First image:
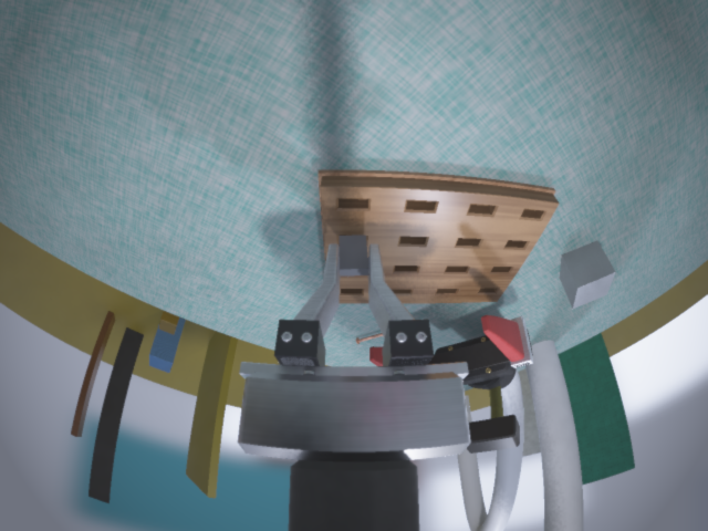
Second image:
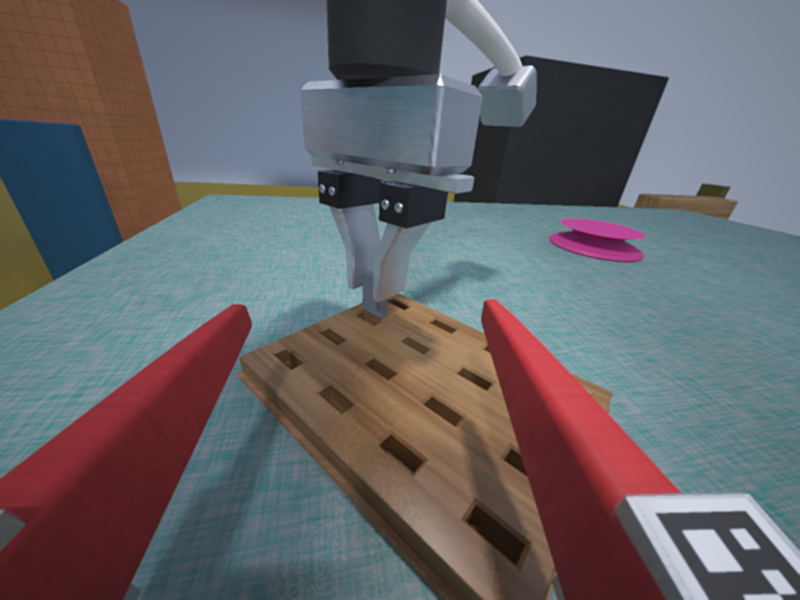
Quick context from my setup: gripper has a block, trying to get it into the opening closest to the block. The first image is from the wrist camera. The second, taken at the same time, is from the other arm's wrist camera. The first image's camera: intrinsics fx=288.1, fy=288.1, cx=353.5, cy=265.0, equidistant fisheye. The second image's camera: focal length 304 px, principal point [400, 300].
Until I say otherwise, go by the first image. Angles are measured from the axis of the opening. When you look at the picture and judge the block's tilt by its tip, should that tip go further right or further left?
The tip should go further right.

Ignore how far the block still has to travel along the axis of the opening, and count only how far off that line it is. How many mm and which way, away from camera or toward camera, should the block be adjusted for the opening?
4.3 mm away from the camera.
